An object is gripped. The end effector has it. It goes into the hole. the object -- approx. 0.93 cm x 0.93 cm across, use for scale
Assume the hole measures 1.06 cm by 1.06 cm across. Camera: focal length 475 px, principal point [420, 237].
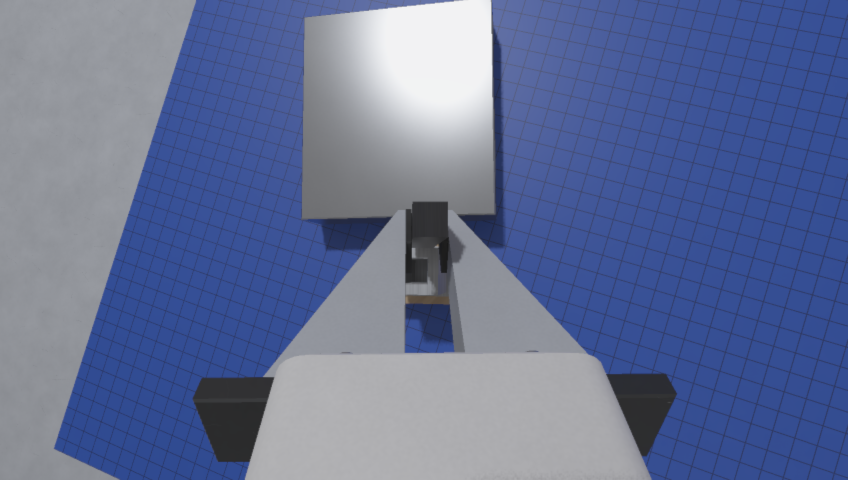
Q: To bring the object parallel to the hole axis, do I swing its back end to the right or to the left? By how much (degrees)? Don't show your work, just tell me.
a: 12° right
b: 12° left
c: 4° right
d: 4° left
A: b
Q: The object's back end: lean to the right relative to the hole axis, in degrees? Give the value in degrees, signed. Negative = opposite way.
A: 12
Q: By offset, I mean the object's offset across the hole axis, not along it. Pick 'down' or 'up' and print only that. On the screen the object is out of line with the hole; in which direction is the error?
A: up
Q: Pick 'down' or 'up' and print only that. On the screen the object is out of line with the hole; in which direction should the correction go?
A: down
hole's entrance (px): [414, 270]
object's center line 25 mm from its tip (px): [423, 233]
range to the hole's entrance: 20.4 cm
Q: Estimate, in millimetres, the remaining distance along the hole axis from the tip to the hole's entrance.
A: Can't tell exactly when looking along the axis: roughly 0 to 16 mm. A side view would help.
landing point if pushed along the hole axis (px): [423, 237]
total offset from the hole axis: 14.7 mm
